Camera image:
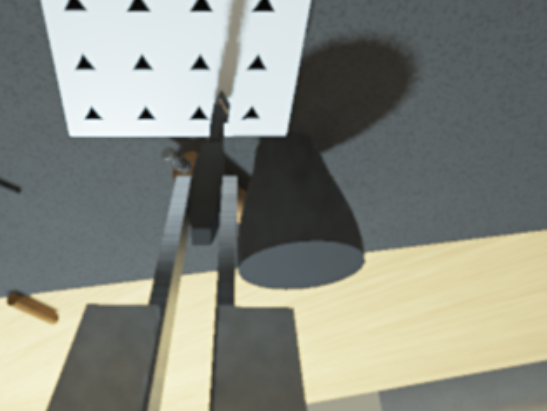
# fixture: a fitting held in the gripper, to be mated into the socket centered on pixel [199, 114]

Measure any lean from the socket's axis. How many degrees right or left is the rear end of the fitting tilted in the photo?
6.8° left.
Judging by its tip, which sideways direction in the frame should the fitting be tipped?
Left
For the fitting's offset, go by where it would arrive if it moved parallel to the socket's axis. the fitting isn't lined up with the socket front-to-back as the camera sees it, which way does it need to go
back, away from the camera
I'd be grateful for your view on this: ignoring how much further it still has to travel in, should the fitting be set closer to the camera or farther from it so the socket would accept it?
farther
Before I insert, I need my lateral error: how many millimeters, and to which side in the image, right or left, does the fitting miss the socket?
10 mm, right
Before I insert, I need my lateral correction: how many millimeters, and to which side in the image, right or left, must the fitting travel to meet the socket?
10 mm, left
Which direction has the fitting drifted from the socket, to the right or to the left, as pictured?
It has drifted to the right.
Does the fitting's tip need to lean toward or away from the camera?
It needs to lean toward the camera.
